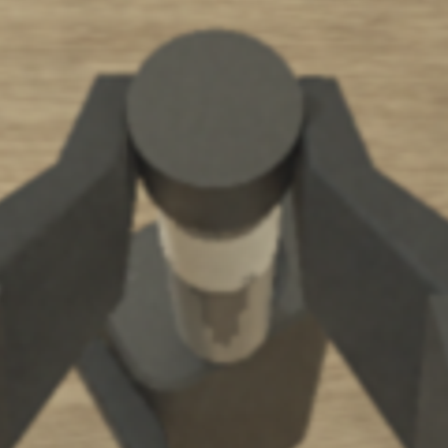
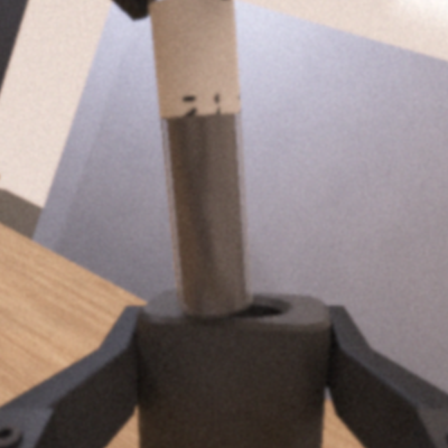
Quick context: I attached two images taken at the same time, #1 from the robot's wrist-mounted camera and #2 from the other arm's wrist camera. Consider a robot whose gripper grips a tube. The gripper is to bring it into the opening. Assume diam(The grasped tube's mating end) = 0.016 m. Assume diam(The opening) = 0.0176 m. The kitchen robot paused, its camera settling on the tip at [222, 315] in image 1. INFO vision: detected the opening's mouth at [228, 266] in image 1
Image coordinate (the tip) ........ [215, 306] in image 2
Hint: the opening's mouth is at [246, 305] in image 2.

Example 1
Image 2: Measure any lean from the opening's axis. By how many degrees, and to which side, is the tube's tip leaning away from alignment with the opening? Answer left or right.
5 degrees, right
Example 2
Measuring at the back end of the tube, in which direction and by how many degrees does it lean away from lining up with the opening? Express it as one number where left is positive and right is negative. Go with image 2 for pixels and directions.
+5°
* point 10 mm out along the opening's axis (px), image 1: [229, 240]
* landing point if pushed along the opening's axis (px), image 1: [222, 319]
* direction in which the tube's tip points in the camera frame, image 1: [0.04, 0.53, 0.85]
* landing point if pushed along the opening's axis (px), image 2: [215, 312]
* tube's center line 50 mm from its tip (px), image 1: [218, 208]
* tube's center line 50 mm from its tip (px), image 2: [196, 60]
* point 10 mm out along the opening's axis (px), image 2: [248, 262]
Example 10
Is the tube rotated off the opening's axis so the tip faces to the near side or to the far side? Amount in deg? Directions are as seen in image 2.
far side, 4°
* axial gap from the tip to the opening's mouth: 1 mm
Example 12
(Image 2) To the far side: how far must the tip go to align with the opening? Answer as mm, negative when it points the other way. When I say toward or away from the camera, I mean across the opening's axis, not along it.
7
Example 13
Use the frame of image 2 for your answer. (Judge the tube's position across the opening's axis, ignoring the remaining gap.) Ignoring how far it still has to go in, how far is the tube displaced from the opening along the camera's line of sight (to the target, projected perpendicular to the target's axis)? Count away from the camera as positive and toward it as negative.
-7 mm
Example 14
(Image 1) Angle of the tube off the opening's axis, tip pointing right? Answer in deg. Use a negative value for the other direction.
1
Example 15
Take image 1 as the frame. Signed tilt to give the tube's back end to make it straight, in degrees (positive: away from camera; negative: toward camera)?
+6°
